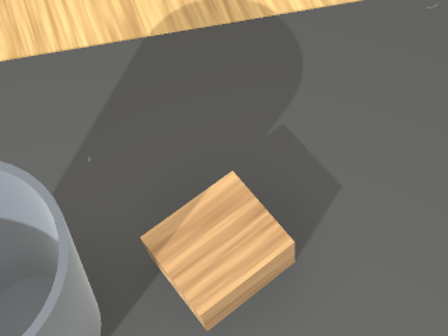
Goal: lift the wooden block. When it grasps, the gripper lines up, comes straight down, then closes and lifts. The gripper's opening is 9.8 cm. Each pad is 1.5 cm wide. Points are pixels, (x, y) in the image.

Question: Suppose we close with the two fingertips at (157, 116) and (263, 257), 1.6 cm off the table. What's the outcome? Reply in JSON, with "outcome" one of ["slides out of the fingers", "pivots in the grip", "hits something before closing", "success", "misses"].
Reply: {"outcome": "hits something before closing"}
